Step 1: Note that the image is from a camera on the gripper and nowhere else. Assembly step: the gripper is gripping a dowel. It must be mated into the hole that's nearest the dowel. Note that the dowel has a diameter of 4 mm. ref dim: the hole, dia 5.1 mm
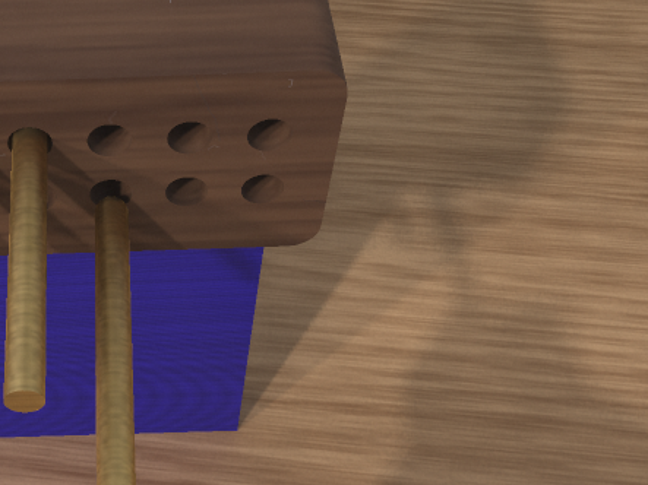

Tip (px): x=111, y=200
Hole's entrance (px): x=111, y=194
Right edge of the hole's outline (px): x=132, y=193
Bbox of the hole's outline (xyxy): [89, 179, 132, 208]
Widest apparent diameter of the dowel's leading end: 15 px
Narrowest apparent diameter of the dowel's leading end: 10 px
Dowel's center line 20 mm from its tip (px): x=113, y=337
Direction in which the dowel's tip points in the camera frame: [0.00, -0.80, 0.60]
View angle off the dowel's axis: 48.7 degrees
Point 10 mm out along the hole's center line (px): x=113, y=259
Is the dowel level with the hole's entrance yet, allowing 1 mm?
Yes
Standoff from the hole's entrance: 0.2 mm
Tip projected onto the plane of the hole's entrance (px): x=111, y=199
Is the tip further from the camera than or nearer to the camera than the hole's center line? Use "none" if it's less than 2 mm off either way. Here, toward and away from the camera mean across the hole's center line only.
none
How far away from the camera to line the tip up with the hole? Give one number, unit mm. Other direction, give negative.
-1.0
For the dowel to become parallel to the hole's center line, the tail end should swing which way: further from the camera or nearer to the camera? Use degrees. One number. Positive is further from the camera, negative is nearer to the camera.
-0.3
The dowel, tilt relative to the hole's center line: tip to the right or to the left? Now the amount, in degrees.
0.9 degrees right
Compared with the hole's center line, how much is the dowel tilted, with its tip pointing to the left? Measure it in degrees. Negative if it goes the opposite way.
-0.9
